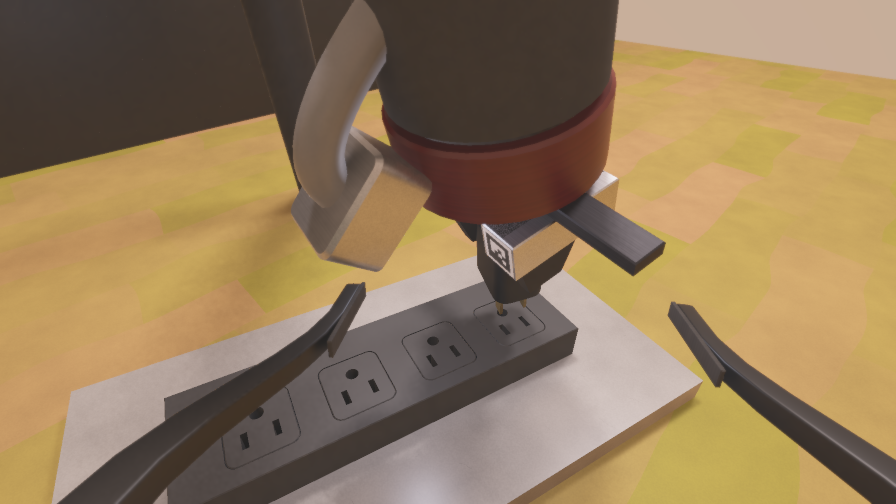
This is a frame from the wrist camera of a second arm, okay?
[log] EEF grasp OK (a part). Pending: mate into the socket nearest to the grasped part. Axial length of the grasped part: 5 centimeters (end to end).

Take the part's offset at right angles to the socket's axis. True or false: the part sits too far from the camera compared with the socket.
True
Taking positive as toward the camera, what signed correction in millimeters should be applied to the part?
+2 mm
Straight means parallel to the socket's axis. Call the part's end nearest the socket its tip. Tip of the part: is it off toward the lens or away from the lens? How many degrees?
Away from the lens, 9.1°
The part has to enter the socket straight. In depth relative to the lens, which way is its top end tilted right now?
Toward the lens
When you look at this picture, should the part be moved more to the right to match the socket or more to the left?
right
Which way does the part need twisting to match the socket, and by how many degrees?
Counterclockwise, 12.3°
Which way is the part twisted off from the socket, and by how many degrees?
Clockwise, 12.3°
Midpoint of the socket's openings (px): [508, 319]
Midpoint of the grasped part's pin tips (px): [506, 299]
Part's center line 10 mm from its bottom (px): [507, 286]
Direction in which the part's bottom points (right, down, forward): [0.06, 0.72, 0.69]
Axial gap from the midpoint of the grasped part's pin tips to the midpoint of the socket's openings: 12 mm
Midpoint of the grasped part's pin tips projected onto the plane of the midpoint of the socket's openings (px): [504, 316]
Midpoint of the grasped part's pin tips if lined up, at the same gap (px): [510, 302]
